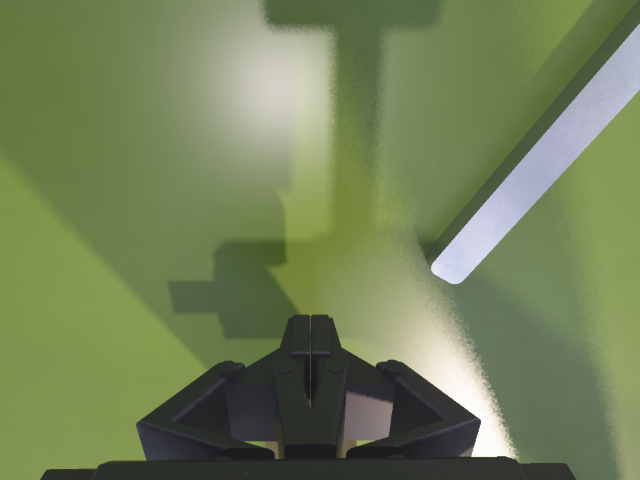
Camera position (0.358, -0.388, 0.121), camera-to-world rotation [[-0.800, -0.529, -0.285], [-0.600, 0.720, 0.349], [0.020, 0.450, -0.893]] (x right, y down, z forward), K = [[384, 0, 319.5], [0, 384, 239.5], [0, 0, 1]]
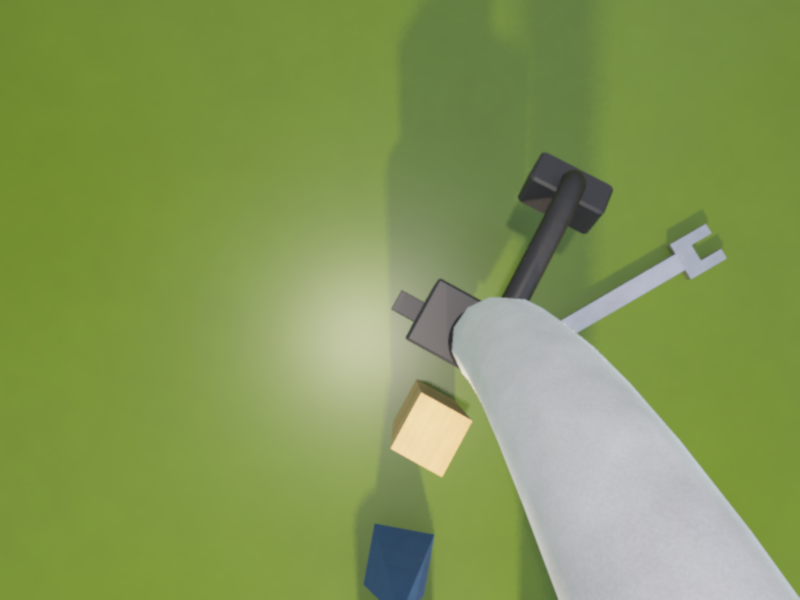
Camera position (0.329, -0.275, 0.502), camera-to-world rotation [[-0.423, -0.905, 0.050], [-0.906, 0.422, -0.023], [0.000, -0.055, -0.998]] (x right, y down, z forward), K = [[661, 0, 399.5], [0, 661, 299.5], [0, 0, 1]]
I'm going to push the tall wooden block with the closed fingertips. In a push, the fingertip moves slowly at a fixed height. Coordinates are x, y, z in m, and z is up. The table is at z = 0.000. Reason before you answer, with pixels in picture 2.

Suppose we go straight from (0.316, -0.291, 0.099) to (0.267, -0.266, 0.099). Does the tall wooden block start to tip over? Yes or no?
Center of mass: (427, 421)
Path: (432, 344) to (429, 435)
The push is 0.099 m up, and the edge of the base is 0.021 m past the center of mass.
Tipping takes table friction over about 0.2, and most tables have more.
Answer: Yes
